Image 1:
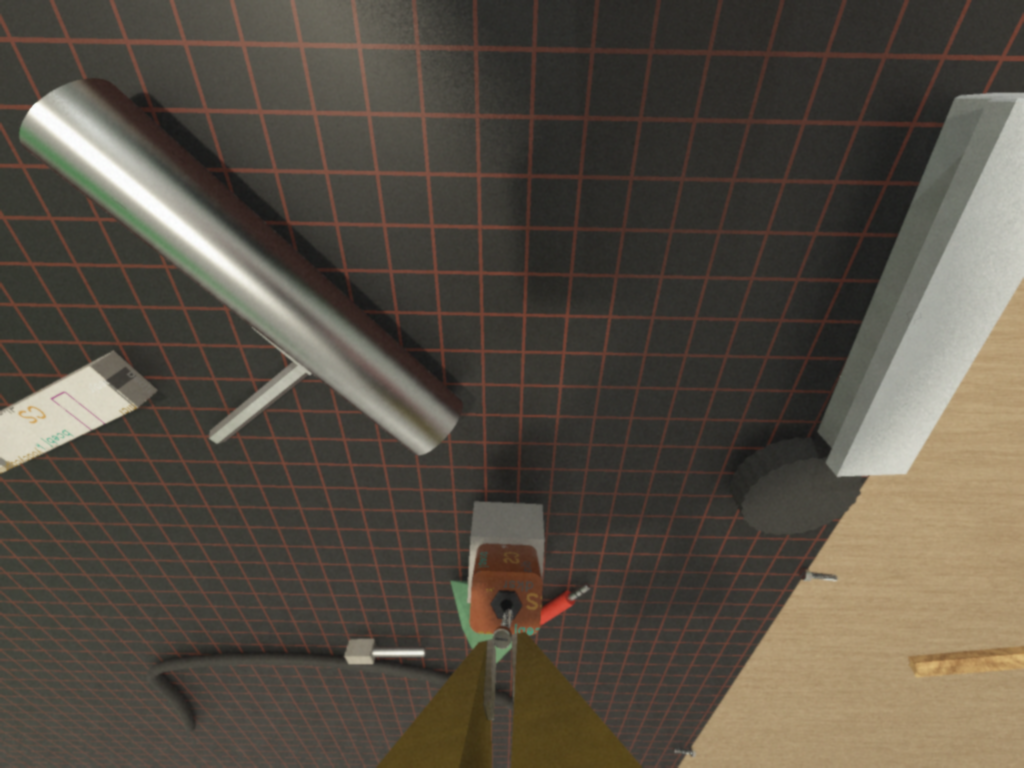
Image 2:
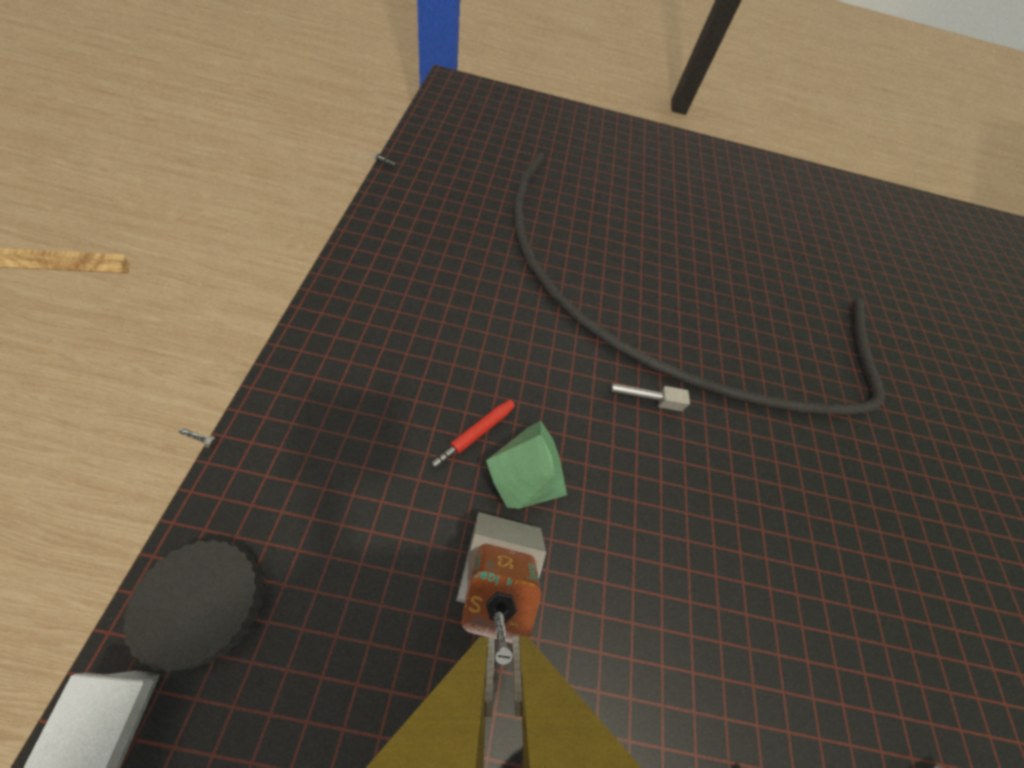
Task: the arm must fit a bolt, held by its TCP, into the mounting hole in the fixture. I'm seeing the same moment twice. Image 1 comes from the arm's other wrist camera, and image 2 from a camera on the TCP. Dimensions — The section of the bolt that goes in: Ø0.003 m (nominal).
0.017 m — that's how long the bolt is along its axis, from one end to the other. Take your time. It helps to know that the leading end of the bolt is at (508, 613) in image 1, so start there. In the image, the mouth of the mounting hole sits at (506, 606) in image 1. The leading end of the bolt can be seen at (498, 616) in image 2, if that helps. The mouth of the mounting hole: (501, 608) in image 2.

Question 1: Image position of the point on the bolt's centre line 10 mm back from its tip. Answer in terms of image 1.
(504, 628)

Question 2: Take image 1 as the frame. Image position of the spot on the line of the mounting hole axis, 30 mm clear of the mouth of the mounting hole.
(506, 665)

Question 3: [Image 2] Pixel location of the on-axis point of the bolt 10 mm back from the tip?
(501, 638)

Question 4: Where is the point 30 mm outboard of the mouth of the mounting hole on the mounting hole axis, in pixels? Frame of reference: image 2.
(500, 669)

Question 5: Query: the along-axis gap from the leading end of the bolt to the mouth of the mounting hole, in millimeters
4.7

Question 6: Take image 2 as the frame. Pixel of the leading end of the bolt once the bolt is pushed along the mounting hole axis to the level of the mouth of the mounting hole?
(498, 608)

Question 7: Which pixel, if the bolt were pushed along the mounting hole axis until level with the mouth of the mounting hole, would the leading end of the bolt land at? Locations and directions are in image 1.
(508, 606)

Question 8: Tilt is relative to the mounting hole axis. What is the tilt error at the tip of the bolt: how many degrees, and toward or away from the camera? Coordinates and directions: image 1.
7° away from the camera

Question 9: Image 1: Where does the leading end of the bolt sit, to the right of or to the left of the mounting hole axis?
Right

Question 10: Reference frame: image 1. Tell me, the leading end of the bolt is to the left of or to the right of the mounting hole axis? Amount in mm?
0.8 mm right

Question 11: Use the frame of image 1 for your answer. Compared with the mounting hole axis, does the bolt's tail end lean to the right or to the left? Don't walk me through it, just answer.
Left

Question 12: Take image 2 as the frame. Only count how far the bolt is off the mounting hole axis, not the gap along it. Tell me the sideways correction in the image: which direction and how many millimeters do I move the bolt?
Right, 0.8 mm

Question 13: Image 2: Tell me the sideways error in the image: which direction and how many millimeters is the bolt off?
Left, 0.8 mm
